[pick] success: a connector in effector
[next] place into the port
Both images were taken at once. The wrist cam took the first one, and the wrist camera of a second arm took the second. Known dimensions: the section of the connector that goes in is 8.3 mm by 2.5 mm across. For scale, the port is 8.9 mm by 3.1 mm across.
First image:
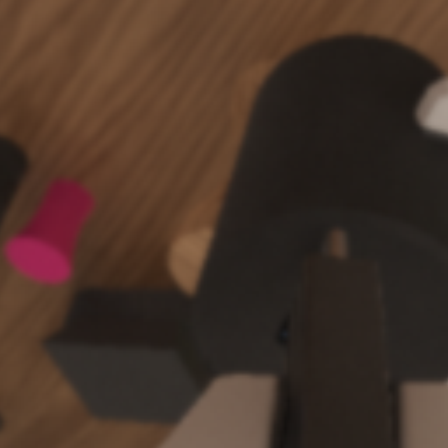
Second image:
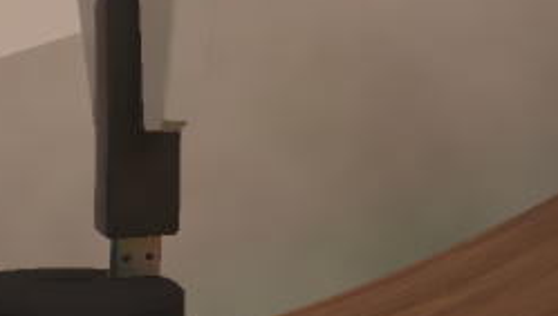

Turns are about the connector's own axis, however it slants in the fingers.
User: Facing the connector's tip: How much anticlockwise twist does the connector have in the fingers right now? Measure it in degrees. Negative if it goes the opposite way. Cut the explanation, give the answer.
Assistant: 9

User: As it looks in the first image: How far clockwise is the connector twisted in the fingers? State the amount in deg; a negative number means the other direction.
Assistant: 9

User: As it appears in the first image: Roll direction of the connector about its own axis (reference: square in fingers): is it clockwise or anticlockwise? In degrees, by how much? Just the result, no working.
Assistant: clockwise, 9°

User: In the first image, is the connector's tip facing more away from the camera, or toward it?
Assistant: away

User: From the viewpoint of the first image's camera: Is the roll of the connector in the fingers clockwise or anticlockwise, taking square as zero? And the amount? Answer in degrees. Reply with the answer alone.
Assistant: clockwise, 9°
